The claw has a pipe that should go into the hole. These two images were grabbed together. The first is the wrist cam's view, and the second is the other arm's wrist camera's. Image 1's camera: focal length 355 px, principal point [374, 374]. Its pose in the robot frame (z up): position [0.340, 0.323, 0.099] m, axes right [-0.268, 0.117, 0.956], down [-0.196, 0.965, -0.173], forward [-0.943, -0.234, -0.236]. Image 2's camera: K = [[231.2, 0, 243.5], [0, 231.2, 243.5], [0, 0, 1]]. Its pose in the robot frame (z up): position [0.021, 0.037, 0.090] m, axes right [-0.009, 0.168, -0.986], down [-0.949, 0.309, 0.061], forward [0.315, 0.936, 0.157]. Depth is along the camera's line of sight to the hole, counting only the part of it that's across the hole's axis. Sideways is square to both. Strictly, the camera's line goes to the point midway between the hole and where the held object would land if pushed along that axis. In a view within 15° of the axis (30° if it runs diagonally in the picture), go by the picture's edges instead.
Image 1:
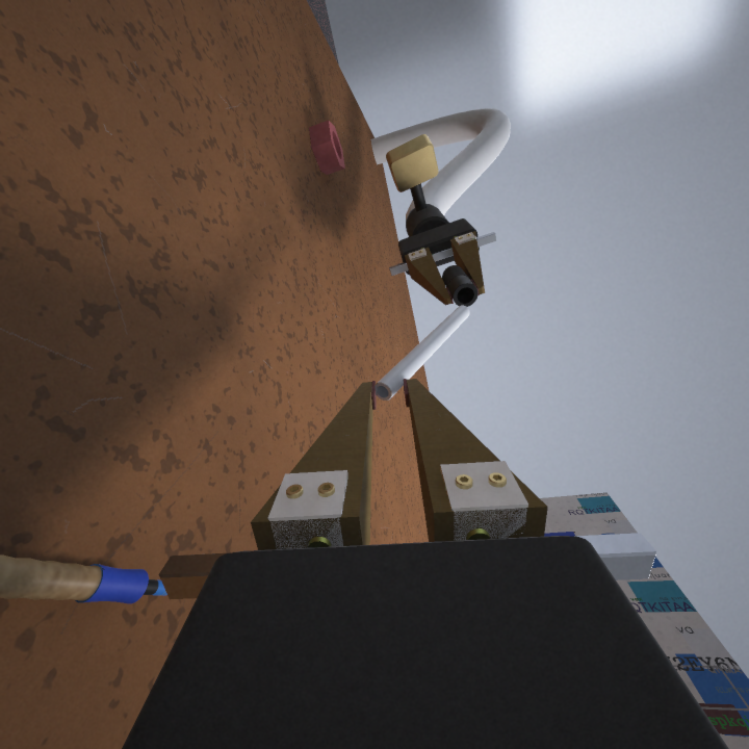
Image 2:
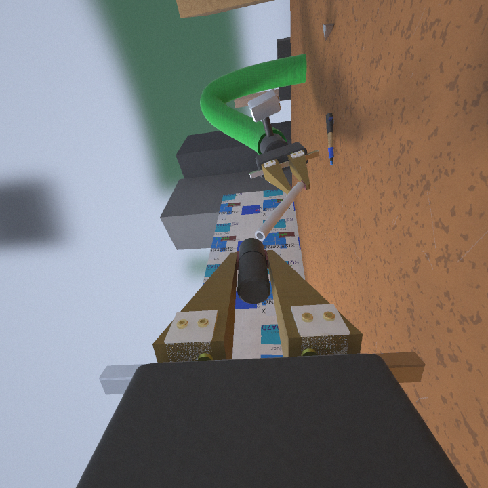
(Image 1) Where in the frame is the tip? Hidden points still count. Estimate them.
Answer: [462, 312]

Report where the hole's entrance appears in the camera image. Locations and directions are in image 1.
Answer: [465, 295]

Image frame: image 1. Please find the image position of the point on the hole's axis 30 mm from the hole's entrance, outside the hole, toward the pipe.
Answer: [475, 309]

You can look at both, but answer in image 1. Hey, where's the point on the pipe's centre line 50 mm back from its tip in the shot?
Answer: [436, 338]

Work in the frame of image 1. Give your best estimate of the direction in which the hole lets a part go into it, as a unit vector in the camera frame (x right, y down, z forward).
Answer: [0.00, -0.52, 0.85]

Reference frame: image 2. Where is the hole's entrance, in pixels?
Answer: [251, 248]

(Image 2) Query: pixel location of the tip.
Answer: [259, 235]

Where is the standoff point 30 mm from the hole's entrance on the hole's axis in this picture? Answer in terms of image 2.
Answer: [250, 233]

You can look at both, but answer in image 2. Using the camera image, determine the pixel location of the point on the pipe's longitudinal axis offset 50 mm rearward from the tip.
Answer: [280, 210]

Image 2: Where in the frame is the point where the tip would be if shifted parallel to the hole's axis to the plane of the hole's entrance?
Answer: [261, 249]

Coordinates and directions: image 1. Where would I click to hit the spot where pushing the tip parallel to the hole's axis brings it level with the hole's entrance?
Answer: [455, 300]

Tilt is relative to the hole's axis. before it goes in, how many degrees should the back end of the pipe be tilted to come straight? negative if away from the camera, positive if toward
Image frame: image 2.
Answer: -9°

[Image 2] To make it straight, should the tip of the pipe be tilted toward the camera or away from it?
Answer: The tip should be tilted 9° toward the camera.

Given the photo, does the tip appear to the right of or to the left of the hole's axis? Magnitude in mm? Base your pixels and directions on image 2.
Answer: Right, 7.8 mm

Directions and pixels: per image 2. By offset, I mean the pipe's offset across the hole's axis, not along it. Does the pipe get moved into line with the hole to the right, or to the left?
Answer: left

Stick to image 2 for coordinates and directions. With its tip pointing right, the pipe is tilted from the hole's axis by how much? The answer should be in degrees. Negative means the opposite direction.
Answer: -29

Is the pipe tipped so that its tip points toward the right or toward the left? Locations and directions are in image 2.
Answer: Its tip points toward the left.

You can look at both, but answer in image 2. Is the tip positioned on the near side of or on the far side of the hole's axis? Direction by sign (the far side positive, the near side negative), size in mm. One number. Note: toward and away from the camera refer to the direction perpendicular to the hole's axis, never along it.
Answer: +1.3

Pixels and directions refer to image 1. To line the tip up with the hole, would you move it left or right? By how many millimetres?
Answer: Right, 7.8 mm

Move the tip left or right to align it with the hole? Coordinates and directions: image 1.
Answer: Right
